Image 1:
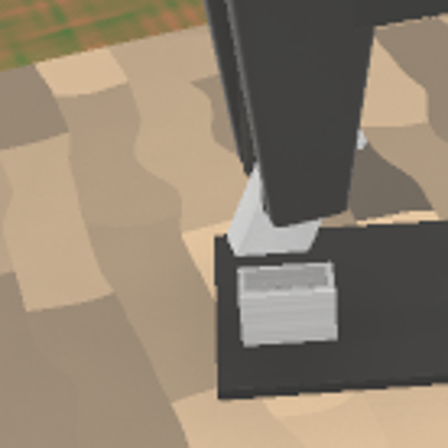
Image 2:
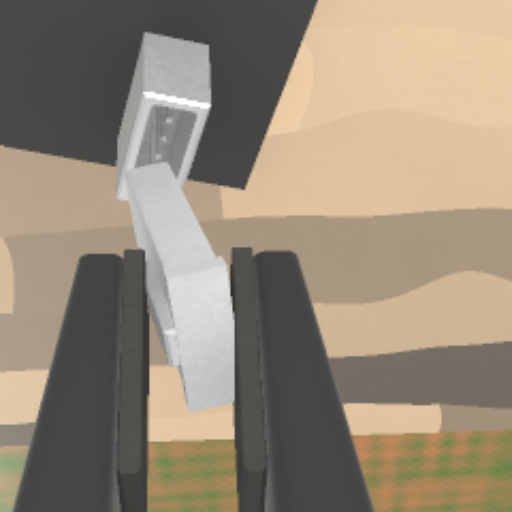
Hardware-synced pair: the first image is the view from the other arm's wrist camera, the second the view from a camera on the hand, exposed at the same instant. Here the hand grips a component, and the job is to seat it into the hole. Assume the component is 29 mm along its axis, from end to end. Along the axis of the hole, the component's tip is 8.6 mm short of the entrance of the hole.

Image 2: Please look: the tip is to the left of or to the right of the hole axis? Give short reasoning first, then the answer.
Tip at (155, 220), hole at (161, 155)
Gap along the axis ≈ 8.6 mm
Pushed straight in, it lands at (155, 173)
Its miss has a component of 5.3 px to the left
Scale that way ≈ 7.86 px/mm
Offset = 5.3 / 7.86 = 0.7 mm
Answer: left
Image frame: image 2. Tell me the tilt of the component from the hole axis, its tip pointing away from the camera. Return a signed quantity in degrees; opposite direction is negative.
+18
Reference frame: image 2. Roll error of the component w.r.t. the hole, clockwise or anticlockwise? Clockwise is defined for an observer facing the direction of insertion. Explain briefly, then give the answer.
Across its tip, its midline runs from (133, 225) to (176, 215)
Matched to the hole, that would run from (133, 218) to (176, 222)
So it's rolled about 20° anticlockwise
Answer: anticlockwise
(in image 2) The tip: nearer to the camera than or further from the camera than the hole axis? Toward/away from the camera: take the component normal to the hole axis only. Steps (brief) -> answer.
Image 2: tip at (155, 220), hole at (161, 155)
Image 1: tip at (267, 243), hole at (286, 278)
Let g be the gap along the axis, d the offset away from image 2's camera, and s the offset to the right in image 2
s ≈ -0.7 mm
In image 2 it looks 7.8 mm out along the axis: 0.65 g + 0.76 d = 7.8
In image 1 it looks 6.6 mm out along the axis: 0.76 g - 0.14 d - 0.63 s = 6.6
Solving: g = 8.6 mm, d = 2.9 mm
Answer: further
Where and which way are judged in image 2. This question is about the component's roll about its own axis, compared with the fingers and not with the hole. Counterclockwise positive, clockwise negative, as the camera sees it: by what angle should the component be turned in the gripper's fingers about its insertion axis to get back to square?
-7°
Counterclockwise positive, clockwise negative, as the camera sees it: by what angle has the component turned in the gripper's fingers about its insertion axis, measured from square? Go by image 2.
7°
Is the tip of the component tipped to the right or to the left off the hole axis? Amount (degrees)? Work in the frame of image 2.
11° left
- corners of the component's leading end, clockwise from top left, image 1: (225, 234), (298, 229), (308, 251), (235, 257)
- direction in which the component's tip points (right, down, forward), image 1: [-0.38, 0.60, 0.71]
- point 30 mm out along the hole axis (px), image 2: (160, 339)
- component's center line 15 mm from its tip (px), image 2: (180, 278)
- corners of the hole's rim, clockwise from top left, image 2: (151, 103), (198, 112), (169, 203), (126, 195)
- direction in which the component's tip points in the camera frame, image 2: [-0.22, -0.52, 0.82]
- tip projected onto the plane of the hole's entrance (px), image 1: (269, 279)
